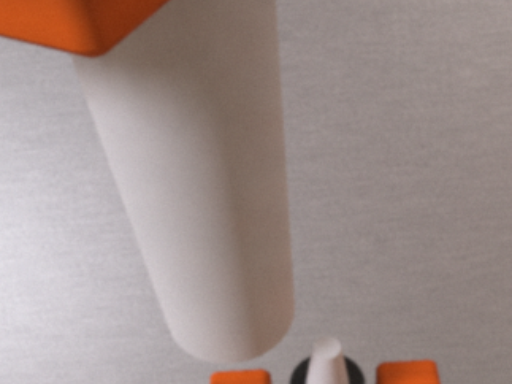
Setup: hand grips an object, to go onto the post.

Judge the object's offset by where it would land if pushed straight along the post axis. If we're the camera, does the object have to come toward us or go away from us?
toward us
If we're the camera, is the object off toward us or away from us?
away from us
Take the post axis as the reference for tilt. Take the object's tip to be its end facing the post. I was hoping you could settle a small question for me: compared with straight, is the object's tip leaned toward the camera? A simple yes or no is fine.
No
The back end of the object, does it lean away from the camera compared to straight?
No
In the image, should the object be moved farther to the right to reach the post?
Yes
